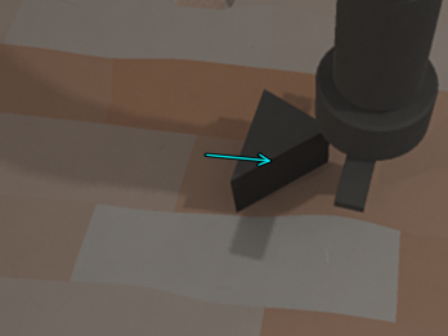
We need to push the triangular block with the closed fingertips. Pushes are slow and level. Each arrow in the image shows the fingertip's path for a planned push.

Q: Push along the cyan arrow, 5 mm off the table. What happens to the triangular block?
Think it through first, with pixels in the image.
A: The push goes from [206, 154] to [269, 160].
In the image, it goes mostly right.
The center of mass is at [276, 149]. Projected to the push's height, it's at [277, 161].
The push's line passes through the center of mass.
Pushing right, through the center of mass, slides it with almost no turn.
Answer: It slides along with almost no turn.
